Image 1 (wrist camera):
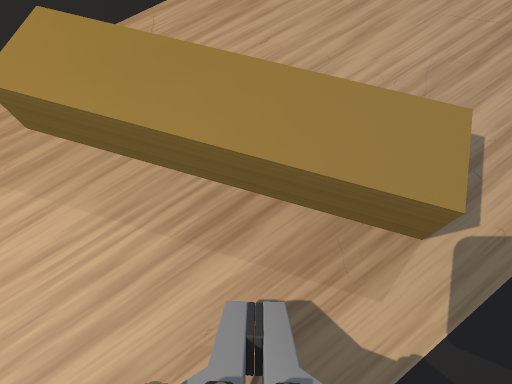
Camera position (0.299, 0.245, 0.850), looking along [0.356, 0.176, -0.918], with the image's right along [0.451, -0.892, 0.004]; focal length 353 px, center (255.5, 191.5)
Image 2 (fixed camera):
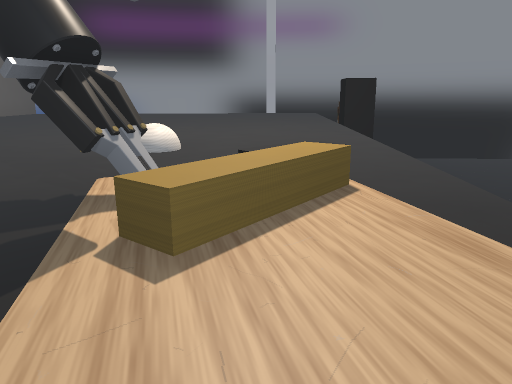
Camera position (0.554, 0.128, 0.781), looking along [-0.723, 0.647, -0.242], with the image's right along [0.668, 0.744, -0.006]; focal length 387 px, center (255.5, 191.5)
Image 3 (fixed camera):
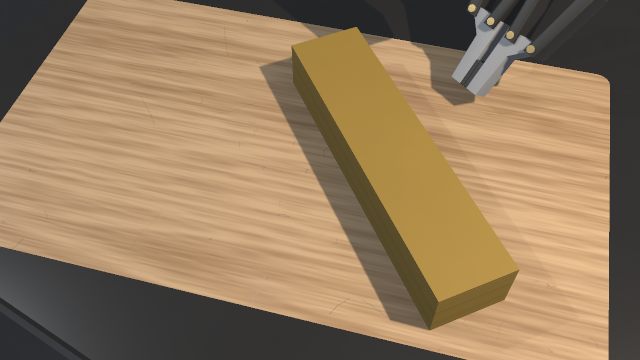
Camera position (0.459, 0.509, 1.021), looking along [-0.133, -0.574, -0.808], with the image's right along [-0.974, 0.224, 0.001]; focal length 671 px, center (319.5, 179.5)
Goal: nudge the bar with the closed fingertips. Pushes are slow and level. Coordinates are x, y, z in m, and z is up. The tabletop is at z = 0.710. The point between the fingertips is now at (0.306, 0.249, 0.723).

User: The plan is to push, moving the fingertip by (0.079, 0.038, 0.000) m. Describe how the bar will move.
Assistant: It slides, and turns counterclockwise by about 20° (seen from above).
